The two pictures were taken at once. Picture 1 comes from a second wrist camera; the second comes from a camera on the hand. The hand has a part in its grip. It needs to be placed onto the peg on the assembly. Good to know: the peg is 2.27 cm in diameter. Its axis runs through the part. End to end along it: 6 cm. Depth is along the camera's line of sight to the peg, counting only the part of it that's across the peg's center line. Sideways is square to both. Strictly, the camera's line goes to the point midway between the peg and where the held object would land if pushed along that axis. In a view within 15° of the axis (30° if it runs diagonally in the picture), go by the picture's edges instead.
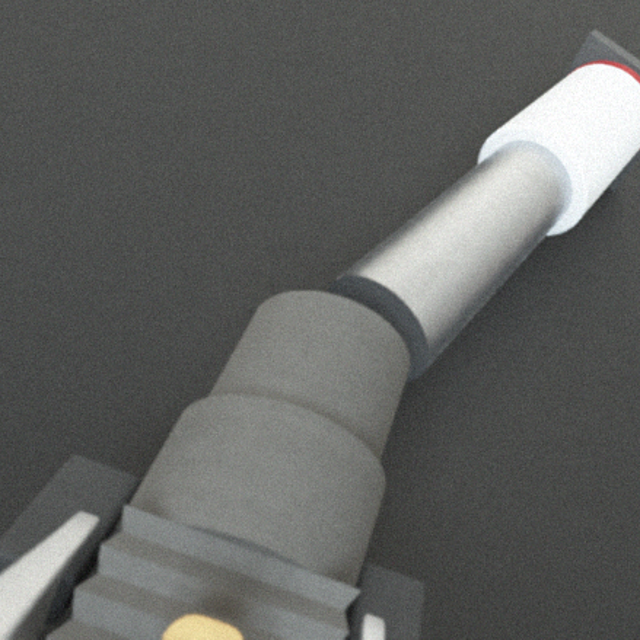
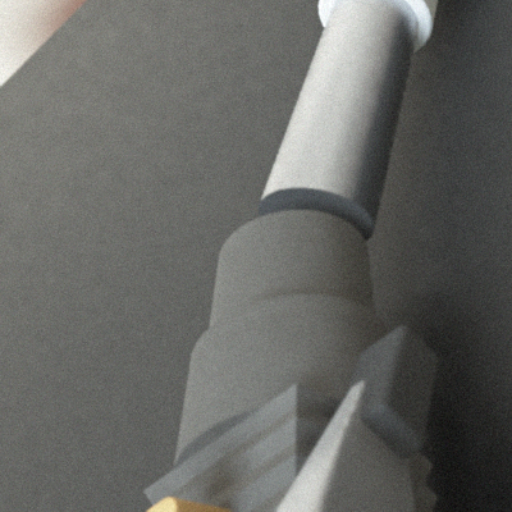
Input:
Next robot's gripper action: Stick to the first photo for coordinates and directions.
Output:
Tilt the part's rear end 20.5 deg up in the image and 4.1 deg away from the camera, pivoting on its leading end. Move the part 3.2 mm down in the image and 0.8 mm towards the camera. Then push it straight on.
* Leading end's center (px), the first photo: [331, 345]
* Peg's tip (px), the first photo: [375, 330]
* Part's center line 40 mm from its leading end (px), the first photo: [224, 592]
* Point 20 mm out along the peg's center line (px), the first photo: [297, 404]
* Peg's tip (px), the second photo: [317, 220]
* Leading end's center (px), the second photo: [295, 260]
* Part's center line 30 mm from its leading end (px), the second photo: [294, 404]
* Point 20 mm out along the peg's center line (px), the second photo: [289, 316]
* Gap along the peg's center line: 7.9 mm
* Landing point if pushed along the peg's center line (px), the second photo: [306, 225]
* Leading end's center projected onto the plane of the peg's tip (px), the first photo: [361, 319]

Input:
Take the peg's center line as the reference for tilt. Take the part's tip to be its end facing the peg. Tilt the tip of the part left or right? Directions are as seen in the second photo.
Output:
Right

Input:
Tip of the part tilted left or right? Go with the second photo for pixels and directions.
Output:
Left
